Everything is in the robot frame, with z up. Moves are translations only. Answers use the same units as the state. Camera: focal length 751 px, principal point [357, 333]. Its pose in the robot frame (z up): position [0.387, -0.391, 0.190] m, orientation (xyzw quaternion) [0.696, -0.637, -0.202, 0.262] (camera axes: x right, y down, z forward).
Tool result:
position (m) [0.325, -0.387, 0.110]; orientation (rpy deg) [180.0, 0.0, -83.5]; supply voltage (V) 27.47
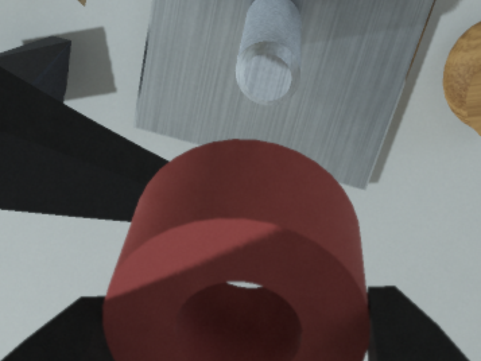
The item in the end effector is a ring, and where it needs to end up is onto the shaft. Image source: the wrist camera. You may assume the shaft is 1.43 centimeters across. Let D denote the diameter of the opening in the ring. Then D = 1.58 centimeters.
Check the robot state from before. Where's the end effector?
[0.325, -0.387, 0.110]
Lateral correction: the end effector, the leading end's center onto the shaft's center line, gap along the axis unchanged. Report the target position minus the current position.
[0.000, 0.000, 0.000]
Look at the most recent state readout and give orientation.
[180.0, 0.0, -83.5]
